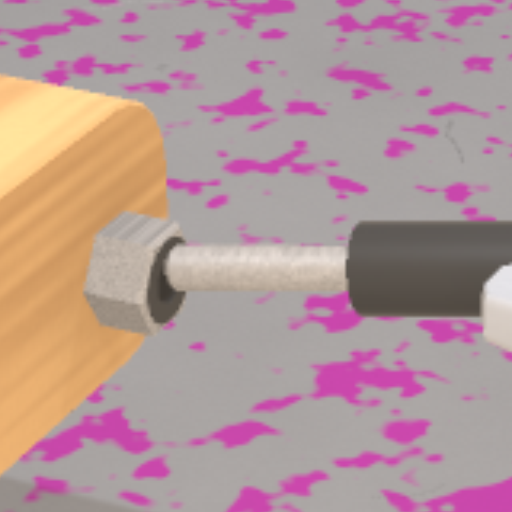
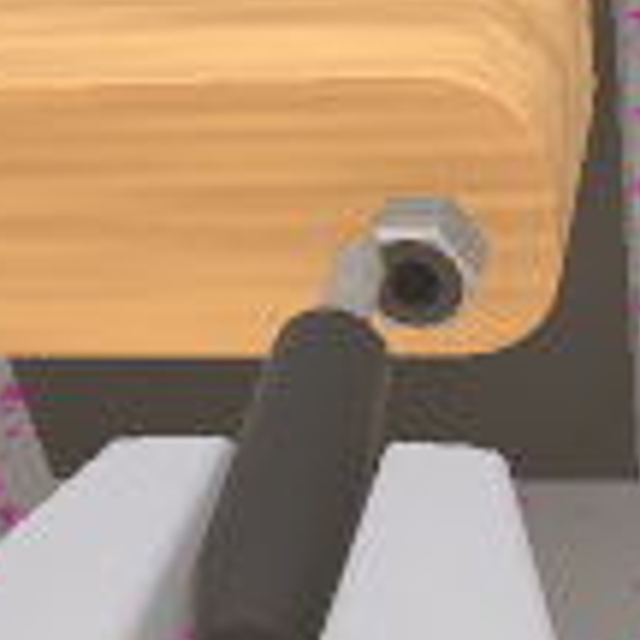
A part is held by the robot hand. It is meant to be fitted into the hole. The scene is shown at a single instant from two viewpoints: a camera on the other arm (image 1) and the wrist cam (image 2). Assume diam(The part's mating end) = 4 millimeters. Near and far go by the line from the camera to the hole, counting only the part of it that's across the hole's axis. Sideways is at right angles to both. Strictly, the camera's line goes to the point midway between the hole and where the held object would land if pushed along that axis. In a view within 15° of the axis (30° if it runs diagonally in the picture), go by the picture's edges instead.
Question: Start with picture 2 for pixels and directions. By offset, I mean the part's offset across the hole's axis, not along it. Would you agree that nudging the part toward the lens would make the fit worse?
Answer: Yes

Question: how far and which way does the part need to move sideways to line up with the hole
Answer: 4.6 mm right

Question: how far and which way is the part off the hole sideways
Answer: 4.6 mm left

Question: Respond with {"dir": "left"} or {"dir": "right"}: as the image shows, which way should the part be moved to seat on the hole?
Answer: {"dir": "right"}

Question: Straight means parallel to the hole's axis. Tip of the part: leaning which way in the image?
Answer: Left

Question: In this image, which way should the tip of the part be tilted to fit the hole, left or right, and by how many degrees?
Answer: Right, 3 degrees

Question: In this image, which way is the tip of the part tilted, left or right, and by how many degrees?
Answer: Left, 3 degrees

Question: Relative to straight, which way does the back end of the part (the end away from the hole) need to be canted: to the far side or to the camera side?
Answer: Far side
